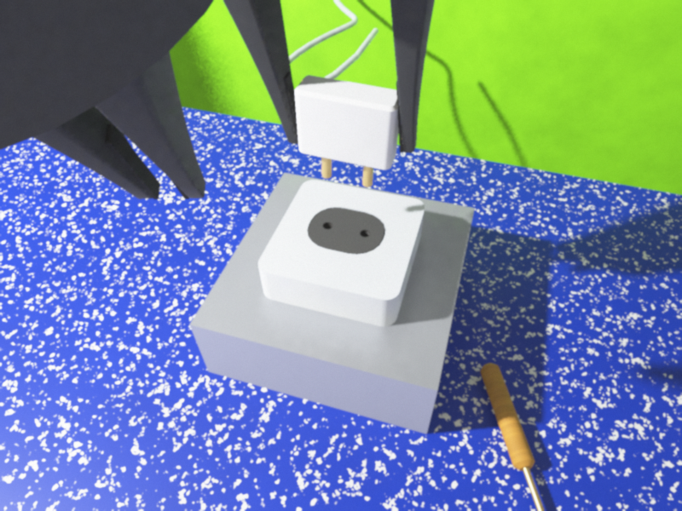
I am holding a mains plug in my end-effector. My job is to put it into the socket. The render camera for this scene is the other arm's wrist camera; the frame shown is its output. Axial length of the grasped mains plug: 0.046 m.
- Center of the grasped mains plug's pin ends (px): (347, 180)
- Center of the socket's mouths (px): (346, 229)
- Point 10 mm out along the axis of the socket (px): (346, 214)
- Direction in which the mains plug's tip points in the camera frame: [0.00, 0.64, 0.77]
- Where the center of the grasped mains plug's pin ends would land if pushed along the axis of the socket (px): (347, 226)
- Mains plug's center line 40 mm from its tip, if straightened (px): (346, 99)

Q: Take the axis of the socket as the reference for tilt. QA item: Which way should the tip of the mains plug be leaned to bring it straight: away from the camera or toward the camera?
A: The tip should be leaned 3° toward the camera.

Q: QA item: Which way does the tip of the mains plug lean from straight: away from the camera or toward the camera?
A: The tip leans 3° away from the camera.

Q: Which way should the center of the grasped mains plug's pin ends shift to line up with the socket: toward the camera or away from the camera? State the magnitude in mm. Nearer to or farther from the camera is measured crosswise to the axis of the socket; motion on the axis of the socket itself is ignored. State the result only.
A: Toward, 2.1 mm

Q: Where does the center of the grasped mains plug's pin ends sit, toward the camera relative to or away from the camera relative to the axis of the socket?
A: Away

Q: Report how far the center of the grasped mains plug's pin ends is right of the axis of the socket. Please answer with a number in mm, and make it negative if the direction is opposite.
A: 0.6

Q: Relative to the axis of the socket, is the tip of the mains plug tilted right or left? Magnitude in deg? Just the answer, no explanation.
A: Left, 1°

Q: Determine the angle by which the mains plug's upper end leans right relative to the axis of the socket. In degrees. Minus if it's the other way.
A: 1
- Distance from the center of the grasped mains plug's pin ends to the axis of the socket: 2.2 mm
